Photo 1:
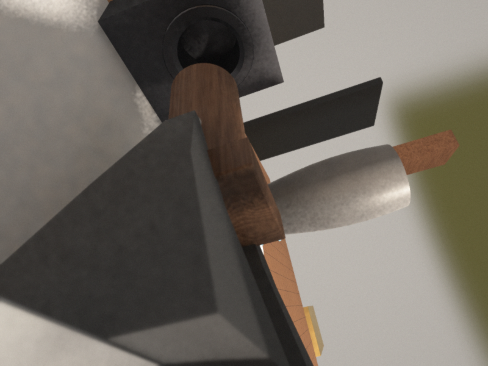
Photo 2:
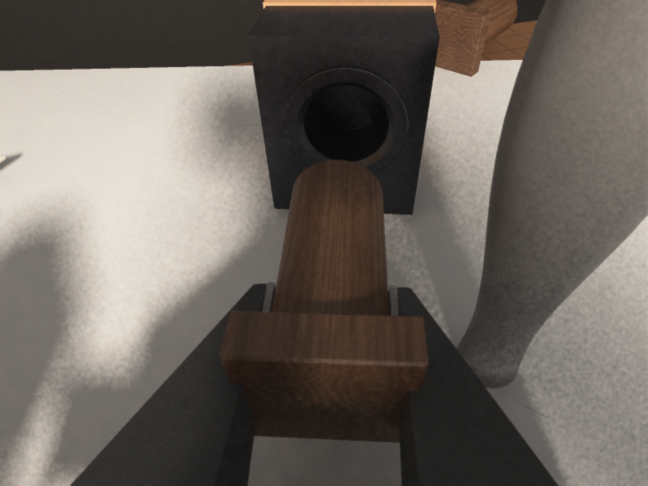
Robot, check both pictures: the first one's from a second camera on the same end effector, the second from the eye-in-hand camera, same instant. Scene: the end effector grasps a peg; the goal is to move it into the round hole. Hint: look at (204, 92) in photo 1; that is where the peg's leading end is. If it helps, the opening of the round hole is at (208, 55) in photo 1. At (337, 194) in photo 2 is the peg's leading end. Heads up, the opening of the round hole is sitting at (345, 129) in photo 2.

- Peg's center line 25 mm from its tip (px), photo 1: (206, 134)
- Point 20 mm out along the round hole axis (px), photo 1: (209, 76)
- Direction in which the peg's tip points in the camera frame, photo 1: [-0.10, -0.74, 0.66]
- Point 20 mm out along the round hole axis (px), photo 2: (340, 165)
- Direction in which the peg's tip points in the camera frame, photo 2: [0.06, -0.72, 0.69]
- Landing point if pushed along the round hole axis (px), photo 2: (345, 135)
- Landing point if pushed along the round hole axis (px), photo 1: (204, 56)

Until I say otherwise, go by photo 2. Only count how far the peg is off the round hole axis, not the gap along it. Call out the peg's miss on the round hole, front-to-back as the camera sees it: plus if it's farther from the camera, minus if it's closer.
+2.1 mm

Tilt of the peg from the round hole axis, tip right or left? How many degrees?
Left, 3 degrees

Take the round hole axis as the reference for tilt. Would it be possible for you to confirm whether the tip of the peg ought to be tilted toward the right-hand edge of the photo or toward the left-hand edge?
It ought to be tilted toward the right-hand edge.

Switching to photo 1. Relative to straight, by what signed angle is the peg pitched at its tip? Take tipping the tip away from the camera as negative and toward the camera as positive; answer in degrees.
+3°
